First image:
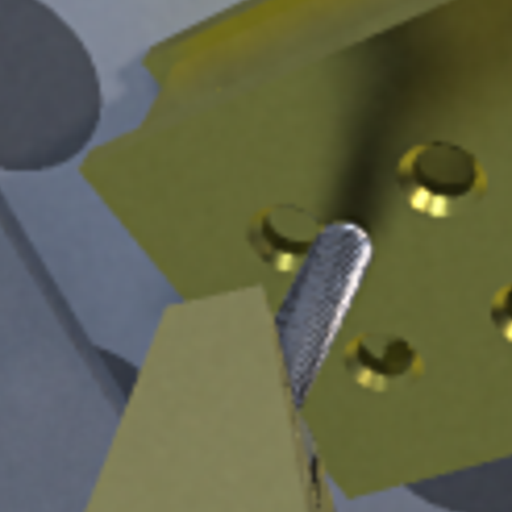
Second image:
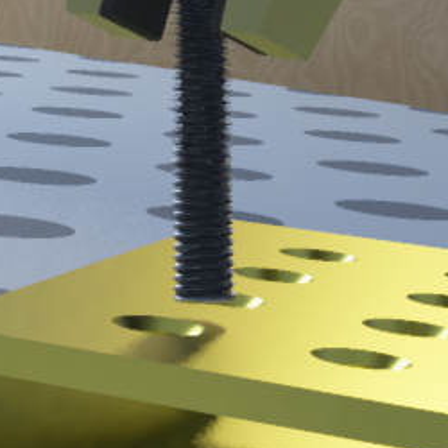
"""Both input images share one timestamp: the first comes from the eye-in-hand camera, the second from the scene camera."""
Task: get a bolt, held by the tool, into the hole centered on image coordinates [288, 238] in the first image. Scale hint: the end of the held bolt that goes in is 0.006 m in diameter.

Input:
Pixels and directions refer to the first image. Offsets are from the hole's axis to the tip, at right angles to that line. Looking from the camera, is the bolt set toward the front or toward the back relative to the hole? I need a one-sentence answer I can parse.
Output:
It is set toward the front.
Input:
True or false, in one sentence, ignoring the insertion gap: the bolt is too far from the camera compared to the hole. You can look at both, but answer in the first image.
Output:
False, it is not too far from the camera.
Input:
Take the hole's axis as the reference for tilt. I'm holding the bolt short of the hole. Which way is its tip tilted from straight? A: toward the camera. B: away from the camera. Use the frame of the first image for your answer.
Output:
B
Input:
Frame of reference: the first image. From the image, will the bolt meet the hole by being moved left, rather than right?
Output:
Yes
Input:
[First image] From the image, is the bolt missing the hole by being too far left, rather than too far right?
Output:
No
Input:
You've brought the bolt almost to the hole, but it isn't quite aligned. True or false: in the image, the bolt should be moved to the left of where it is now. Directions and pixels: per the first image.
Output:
True
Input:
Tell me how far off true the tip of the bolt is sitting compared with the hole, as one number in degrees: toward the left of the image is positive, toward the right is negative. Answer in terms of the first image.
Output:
-4.7°
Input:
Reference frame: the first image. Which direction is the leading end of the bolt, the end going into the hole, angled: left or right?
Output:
right
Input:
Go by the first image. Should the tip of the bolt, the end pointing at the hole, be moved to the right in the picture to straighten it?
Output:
No
